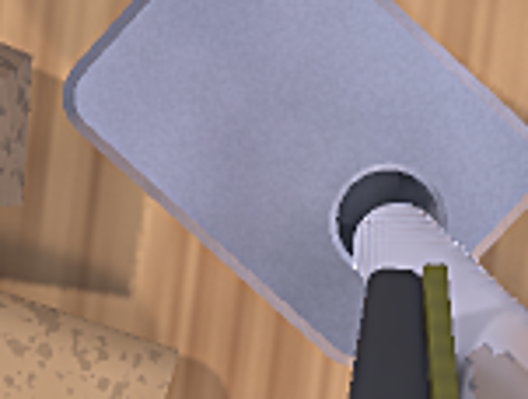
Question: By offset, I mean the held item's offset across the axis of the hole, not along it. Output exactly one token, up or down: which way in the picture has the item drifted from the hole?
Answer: down
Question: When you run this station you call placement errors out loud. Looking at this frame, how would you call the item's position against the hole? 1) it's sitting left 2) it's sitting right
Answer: 1
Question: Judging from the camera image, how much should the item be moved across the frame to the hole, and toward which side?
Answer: 1 mm toward the right
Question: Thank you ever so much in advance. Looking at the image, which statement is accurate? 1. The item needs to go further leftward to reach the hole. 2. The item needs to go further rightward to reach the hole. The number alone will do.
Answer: 2
